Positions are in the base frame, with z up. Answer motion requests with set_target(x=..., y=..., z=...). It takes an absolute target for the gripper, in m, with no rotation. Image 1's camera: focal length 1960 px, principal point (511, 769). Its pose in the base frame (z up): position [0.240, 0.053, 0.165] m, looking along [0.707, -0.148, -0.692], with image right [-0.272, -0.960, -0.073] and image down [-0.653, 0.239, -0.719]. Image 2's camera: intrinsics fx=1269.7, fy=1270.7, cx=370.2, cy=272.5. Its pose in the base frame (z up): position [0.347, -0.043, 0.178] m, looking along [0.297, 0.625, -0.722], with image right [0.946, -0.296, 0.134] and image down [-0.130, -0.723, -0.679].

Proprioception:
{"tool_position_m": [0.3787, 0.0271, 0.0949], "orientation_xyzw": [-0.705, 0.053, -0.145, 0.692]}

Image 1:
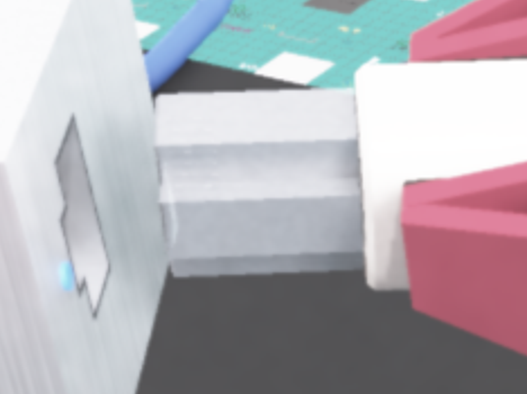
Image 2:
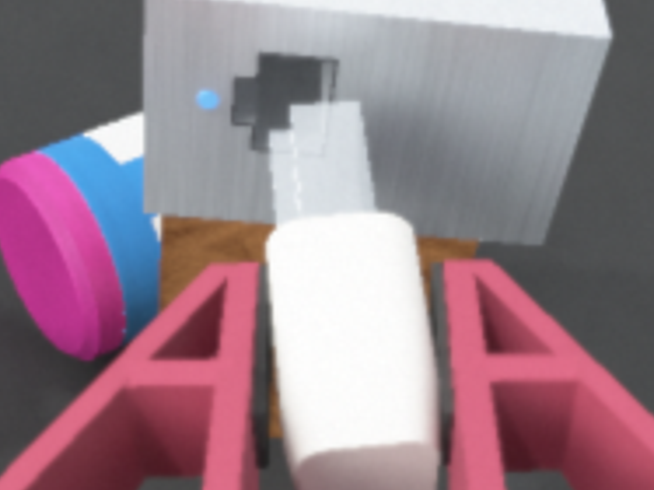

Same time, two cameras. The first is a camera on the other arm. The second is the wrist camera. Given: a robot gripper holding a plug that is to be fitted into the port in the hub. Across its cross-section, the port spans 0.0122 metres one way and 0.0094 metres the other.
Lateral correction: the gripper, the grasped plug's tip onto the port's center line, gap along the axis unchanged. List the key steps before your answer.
Now at [0.3787, 0.0271, 0.0949]
Move by [-0.0032, 0.0009, -0.0003]
x: 0.3787 - 0.0032 = 0.3755
y: 0.0271 + 0.0009 = 0.0280
z: 0.0949 - 0.0003 = 0.0946
Answer: set_target(x=0.3755, y=0.0280, z=0.0946)
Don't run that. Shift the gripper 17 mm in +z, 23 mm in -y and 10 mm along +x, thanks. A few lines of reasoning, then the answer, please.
Now at [0.3787, 0.0271, 0.0949]
Move by [0.0100, -0.0230, 0.0170]
x: 0.3787 + 0.0100 = 0.3887
y: 0.0271 - 0.0230 = 0.0041
z: 0.0949 + 0.0170 = 0.1119
Answer: set_target(x=0.3887, y=0.0041, z=0.1119)
